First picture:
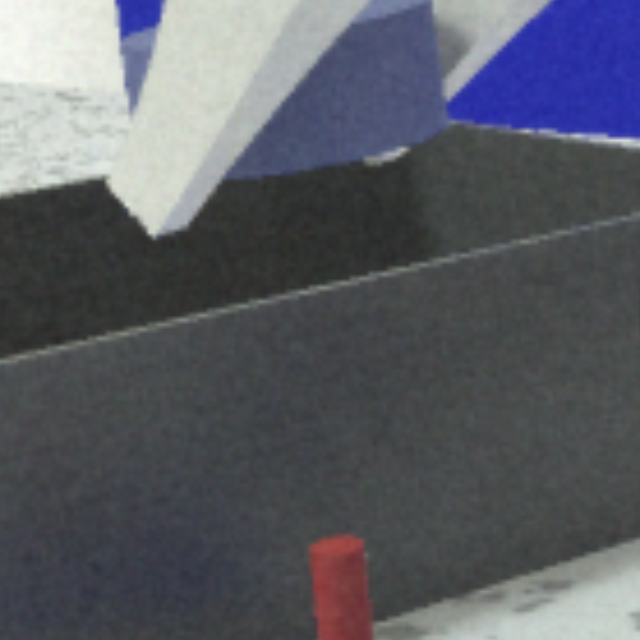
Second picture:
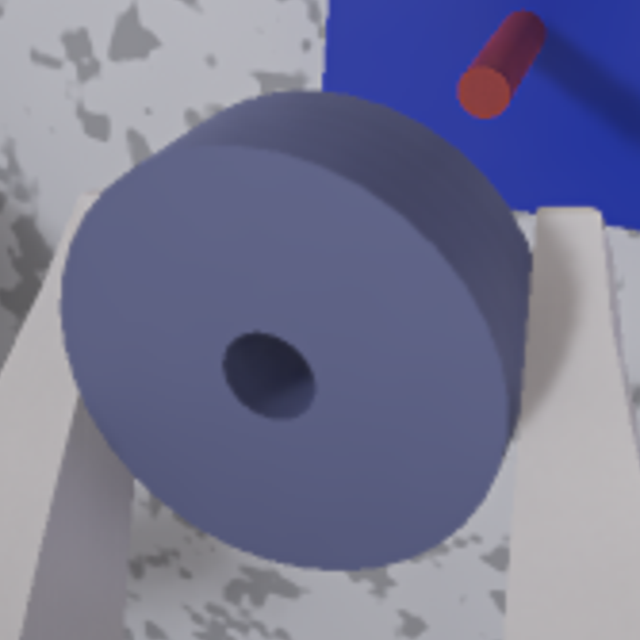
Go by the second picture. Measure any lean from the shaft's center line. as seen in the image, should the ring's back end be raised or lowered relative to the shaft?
it should be lowered.

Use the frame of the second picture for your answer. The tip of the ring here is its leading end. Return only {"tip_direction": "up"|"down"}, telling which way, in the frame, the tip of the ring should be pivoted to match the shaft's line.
{"tip_direction": "up"}

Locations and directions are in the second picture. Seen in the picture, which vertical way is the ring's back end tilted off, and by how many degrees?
Up, 2°

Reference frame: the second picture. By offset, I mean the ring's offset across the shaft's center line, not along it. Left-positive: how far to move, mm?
-3 mm

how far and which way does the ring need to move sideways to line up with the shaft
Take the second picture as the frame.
3 mm right

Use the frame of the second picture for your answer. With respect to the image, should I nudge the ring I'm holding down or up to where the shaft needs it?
up

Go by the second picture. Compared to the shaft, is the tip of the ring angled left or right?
Right.

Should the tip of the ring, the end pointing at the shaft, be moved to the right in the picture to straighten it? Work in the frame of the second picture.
No
